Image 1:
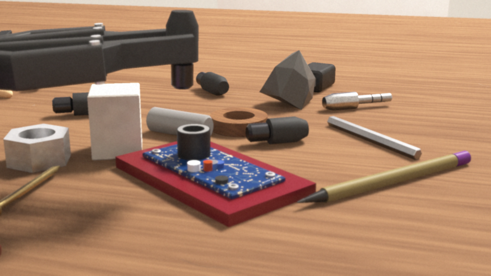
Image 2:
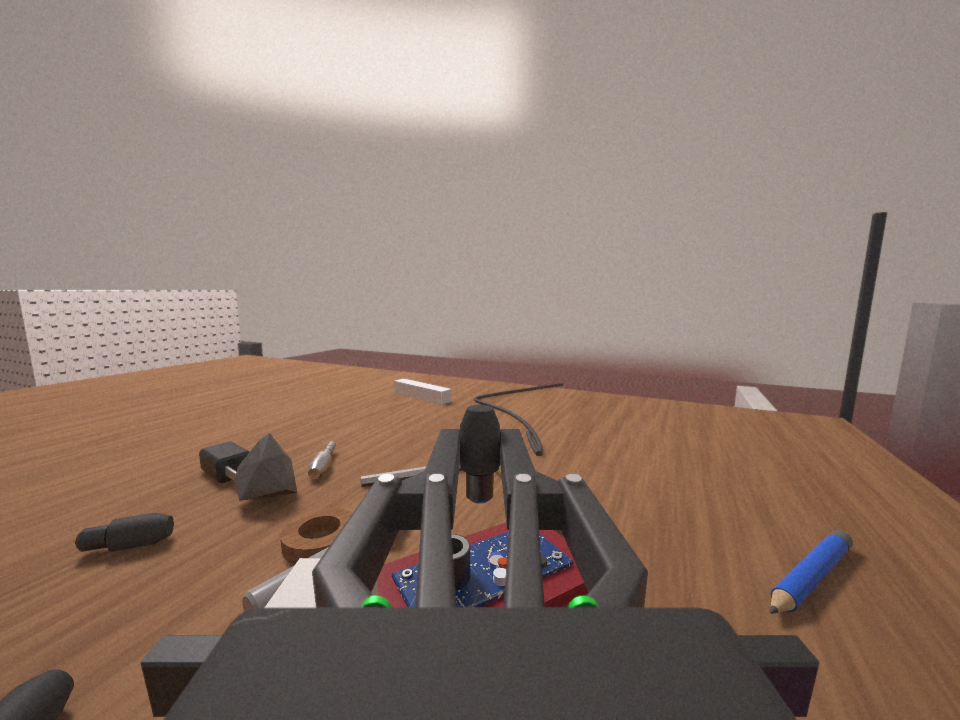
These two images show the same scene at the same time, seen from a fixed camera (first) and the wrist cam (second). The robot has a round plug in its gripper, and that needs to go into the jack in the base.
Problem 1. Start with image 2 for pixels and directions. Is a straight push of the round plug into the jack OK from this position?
No. Shift the round plug 12.9 mm left and 7.2 mm to the far side. Then push it straight in.
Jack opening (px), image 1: x=193, y=128
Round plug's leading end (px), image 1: x=182, y=87
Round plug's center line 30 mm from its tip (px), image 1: x=182, y=28
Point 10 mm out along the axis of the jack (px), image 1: x=193, y=110
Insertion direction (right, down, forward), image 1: [-0.01, 0.95, 0.31]
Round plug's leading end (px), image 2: x=479, y=498
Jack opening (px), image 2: x=449, y=546
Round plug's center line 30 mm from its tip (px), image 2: x=480, y=428
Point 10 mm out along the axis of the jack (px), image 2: x=449, y=525
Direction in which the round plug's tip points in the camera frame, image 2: [0.00, 0.99, 0.14]
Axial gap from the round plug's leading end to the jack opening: 26.2 mm
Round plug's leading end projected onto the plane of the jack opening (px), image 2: x=479, y=556
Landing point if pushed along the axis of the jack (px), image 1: x=183, y=136
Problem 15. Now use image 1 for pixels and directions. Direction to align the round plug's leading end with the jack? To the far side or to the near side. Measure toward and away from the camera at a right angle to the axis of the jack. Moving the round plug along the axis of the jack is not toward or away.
Far side
